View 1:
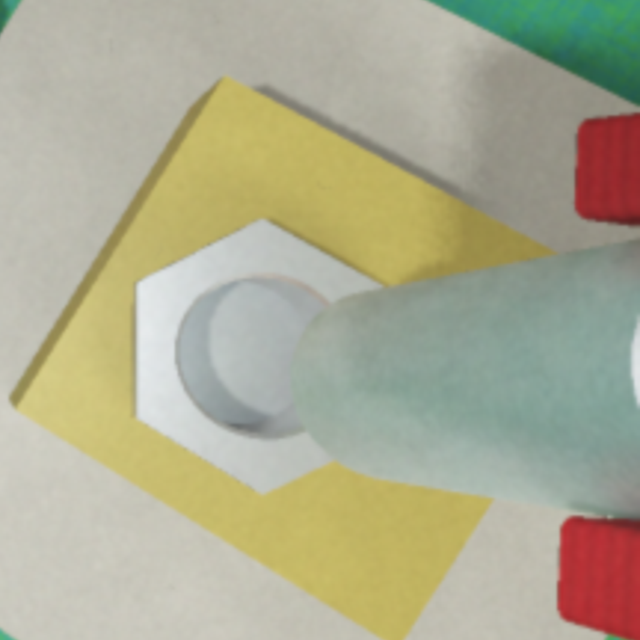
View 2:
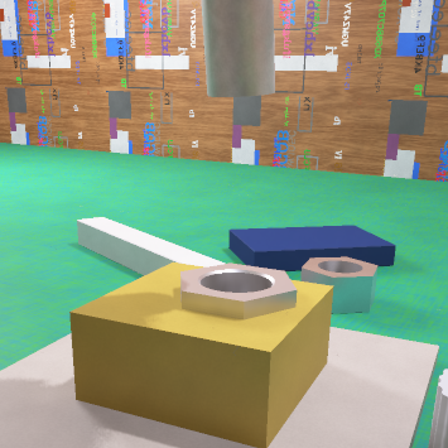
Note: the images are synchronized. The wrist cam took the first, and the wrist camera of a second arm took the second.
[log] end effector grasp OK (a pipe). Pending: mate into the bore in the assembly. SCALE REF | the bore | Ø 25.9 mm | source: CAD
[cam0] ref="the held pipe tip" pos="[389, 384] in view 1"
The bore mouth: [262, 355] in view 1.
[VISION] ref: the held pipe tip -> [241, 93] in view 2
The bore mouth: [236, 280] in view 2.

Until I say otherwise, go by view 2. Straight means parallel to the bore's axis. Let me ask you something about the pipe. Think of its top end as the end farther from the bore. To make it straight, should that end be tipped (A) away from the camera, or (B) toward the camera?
A
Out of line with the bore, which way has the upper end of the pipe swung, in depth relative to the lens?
Toward the lens
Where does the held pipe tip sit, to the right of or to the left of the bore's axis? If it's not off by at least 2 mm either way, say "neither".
neither
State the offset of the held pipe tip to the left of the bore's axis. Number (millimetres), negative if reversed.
0.1
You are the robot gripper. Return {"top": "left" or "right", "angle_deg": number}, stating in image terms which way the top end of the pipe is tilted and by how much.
{"top": "left", "angle_deg": 4}
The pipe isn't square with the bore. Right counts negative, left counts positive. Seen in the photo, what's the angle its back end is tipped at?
4°
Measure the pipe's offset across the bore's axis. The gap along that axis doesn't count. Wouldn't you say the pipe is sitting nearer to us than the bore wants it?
No
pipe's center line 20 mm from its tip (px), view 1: [473, 383]
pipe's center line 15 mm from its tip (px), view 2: [239, 43]
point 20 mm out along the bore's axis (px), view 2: [237, 225]
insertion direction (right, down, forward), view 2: [-0.03, 0.94, 0.33]
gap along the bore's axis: 62.9 mm
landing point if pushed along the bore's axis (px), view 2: [236, 279]
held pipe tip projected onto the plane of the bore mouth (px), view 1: [261, 364]
